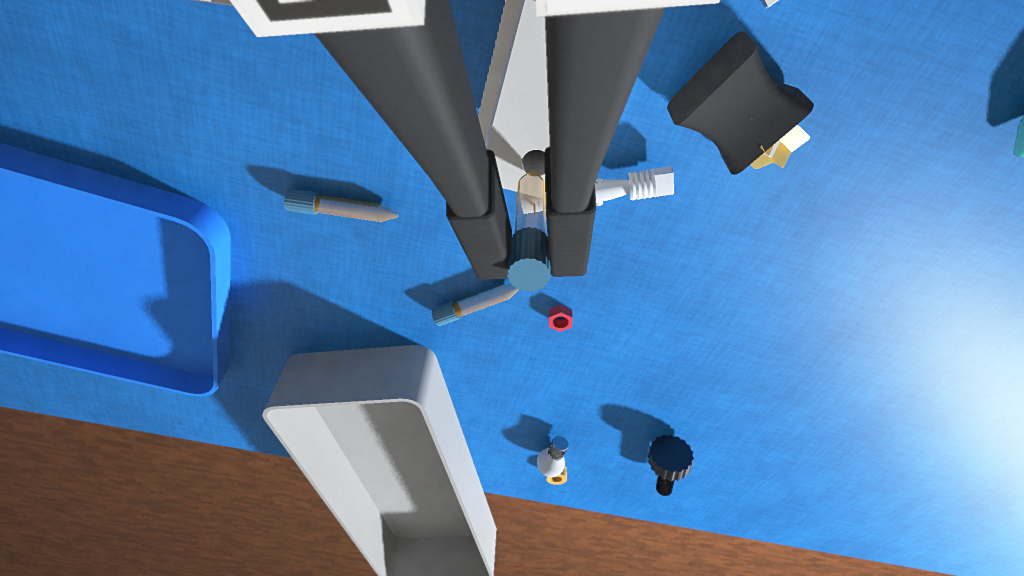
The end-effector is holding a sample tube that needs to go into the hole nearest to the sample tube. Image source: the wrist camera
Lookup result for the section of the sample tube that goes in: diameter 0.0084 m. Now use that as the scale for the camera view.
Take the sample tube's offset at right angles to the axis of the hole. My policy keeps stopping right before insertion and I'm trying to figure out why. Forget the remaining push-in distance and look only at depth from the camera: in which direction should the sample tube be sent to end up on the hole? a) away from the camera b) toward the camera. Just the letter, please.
b
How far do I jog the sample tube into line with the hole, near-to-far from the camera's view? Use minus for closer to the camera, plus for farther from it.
-3.1 mm
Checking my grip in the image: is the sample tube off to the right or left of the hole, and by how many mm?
Left, 1.4 mm
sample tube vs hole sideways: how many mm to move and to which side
1.4 mm, right
